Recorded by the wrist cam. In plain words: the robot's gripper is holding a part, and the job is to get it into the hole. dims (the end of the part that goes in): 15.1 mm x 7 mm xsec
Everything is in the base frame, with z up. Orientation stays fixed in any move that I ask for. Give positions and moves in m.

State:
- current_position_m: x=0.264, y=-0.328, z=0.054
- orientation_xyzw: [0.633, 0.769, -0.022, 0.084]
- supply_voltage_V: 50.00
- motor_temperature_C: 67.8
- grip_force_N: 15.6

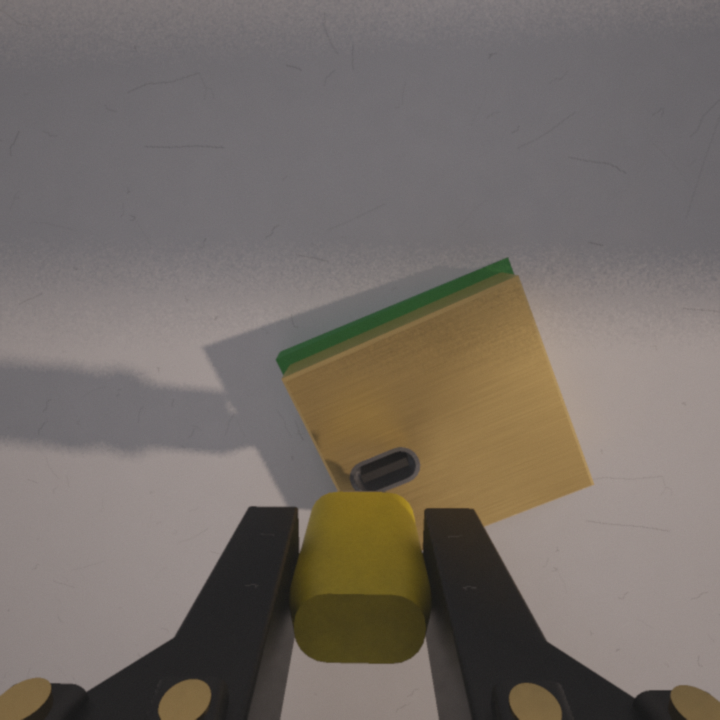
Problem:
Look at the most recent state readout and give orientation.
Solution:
[0.633, 0.769, -0.022, 0.084]
